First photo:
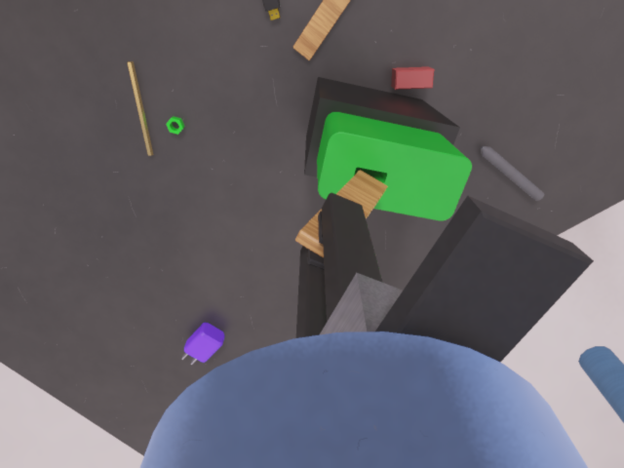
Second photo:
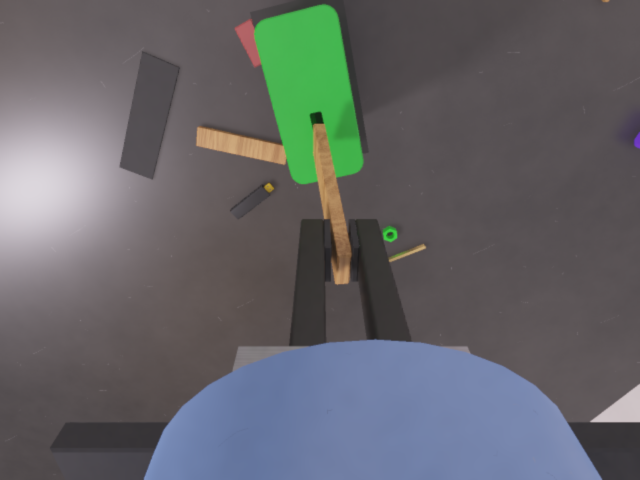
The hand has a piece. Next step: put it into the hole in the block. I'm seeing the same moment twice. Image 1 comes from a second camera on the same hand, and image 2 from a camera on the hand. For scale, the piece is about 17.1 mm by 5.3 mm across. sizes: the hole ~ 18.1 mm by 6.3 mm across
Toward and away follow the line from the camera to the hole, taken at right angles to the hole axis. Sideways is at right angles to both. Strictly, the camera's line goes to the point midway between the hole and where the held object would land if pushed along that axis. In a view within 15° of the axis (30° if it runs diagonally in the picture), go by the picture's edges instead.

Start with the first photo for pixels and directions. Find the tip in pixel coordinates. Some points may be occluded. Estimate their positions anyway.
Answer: (371, 181)
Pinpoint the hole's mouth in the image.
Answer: (370, 175)
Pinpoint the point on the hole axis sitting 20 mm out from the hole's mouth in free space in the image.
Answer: (375, 188)
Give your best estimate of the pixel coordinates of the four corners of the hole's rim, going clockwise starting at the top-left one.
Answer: (356, 166), (387, 173), (384, 183), (353, 177)
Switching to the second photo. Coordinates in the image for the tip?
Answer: (318, 138)
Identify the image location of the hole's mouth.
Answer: (319, 130)
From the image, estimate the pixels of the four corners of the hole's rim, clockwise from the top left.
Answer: (309, 113), (321, 110), (328, 145), (317, 148)
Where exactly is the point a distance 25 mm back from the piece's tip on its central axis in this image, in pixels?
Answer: (324, 171)
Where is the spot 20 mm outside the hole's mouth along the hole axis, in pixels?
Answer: (319, 140)
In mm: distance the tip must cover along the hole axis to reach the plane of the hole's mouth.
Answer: 12.0 mm
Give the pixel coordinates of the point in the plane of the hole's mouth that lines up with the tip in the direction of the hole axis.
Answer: (318, 132)
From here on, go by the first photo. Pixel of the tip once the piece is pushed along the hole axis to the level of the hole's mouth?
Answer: (368, 174)
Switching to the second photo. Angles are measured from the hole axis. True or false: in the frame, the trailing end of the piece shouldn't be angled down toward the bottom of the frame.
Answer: True
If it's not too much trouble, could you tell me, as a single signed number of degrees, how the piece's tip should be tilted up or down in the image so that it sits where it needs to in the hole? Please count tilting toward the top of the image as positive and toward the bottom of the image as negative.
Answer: -21°
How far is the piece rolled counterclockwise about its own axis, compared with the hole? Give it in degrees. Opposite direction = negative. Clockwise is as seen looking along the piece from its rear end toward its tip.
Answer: -12
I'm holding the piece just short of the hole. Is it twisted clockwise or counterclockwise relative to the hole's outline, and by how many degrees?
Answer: Clockwise, 12 degrees.
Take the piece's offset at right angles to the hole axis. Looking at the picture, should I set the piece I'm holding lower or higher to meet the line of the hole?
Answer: higher
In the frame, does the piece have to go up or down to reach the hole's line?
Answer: It has to go up in the frame.
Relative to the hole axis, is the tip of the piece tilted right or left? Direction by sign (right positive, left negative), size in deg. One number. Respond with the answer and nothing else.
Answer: -7
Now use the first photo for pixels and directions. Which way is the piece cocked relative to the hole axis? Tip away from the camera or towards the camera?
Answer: Away
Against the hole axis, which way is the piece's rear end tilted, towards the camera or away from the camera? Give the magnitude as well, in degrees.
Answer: 11° towards
